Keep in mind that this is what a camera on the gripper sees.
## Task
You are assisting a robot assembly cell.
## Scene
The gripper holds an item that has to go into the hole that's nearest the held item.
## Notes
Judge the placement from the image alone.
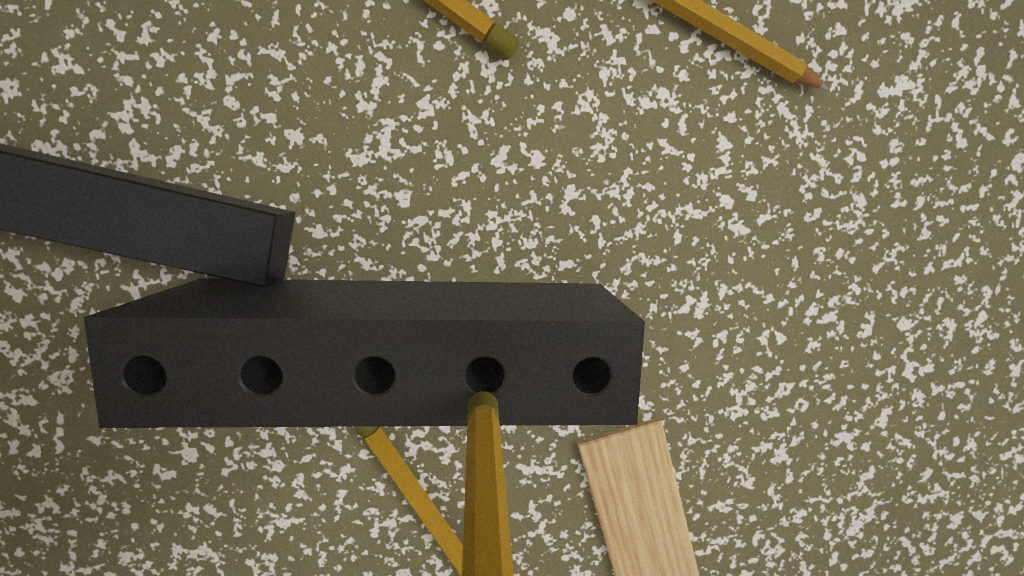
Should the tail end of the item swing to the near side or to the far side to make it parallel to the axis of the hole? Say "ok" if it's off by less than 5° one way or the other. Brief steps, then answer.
Leading end at [482, 403]
50 mm back along its center line: [487, 552]
If it were straight, that would be at [482, 547]
The difference has a component of 5.4 px to the far side
At about 5.94 px/mm, that's 5.4 / 5.94 = 0.9 mm
Its tail end leans asin(0.9 / 50) = 1° that way, so its leading end points to the near side
Answer: ok

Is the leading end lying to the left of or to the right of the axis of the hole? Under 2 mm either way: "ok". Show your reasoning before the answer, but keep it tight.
Leading end at [482, 403], hole at [484, 376]
Gap along the axis ≈ 2.2 mm
Pushed straight in, it lands at [482, 399]
Its miss has a component of 1.8 px left
Scale that way ≈ 4.03 px/mm
Offset = 1.8 / 4.03 = 0.4 mm
Answer: ok

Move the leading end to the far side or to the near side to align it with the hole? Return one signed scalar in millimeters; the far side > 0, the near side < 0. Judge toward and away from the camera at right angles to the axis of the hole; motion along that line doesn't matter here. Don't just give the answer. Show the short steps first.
Leading end at [482, 403], hole at [484, 376]
Gap along the axis ≈ 2.2 mm
Pushed straight in, it lands at [482, 399]
Its miss has a component of 23.3 px to the far side
Scale that way ≈ 3.79 px/mm
Offset = 23.3 / 3.79 = 6.1 mm
Answer: -6.1

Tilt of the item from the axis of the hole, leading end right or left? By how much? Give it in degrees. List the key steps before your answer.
Leading end at [482, 403]
50 mm back along its center line: [487, 552]
If it were straight, that would be at [482, 547]
The difference has a component of 4.4 px right
At about 6.75 px/mm, that's 4.4 / 6.75 = 0.7 mm
Its tail end leans asin(0.7 / 50) = 1° that way, so its leading end points left
Answer: left, 1°
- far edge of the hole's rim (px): [484, 394]
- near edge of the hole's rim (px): [484, 357]
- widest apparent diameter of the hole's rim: 39 px
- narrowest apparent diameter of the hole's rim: 37 px
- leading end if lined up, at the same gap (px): [484, 379]
